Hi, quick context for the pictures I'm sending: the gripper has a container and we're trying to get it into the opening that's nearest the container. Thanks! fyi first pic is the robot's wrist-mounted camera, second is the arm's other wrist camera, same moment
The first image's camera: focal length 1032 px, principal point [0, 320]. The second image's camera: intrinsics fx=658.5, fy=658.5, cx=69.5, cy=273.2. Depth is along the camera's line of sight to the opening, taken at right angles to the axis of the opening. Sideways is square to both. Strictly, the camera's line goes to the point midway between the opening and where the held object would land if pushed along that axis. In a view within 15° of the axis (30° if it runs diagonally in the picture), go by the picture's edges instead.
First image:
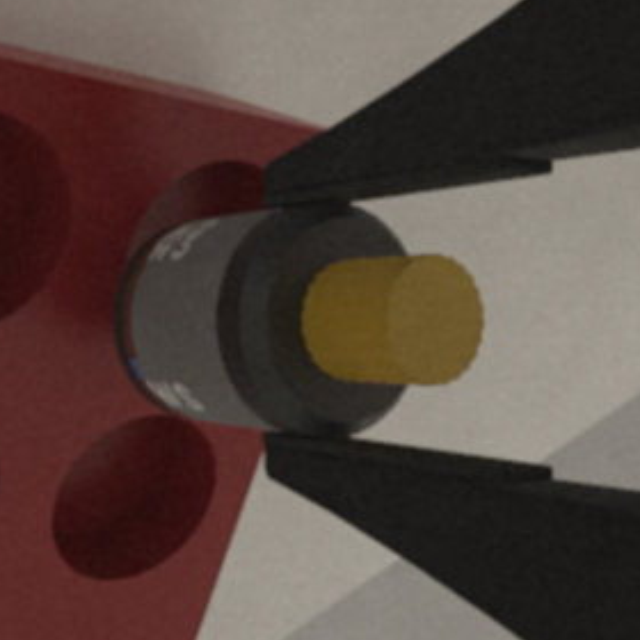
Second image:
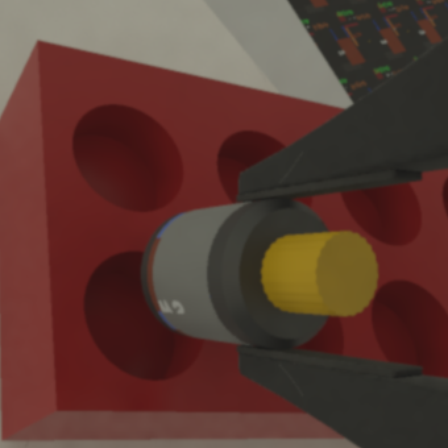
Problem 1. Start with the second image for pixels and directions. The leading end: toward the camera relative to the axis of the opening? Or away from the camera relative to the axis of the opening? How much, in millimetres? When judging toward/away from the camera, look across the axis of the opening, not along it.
away, 10 mm

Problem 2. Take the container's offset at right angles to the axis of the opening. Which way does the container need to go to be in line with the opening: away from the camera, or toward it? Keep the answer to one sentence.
It needs to go toward the camera.

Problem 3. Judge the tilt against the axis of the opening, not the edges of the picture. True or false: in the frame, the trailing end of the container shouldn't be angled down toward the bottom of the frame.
True

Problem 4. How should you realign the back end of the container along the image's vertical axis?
Tilt it up

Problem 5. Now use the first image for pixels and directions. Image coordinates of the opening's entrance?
[213, 260]

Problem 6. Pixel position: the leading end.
[189, 320]

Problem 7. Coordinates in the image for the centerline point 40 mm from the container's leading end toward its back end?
[420, 320]

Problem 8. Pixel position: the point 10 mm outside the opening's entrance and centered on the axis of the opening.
[255, 283]

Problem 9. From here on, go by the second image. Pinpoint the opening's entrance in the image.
[146, 313]

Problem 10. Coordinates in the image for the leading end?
[189, 273]

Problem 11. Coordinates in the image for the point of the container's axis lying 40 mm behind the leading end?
[337, 273]

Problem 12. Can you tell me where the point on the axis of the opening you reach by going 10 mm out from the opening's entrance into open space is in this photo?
[169, 297]

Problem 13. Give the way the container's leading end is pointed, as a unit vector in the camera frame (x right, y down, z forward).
[-0.41, 0.00, 0.91]

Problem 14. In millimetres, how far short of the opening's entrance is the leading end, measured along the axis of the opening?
8 mm

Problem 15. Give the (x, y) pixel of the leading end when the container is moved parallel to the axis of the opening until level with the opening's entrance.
[171, 286]

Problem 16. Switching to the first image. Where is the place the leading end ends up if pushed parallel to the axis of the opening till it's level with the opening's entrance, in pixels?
[159, 300]

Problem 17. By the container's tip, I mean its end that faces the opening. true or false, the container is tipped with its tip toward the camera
false

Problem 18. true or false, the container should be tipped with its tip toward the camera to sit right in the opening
true

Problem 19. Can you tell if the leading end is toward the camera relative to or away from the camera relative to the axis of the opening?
toward

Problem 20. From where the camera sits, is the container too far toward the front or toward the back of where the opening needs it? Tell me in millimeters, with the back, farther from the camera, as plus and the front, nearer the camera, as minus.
-5 mm
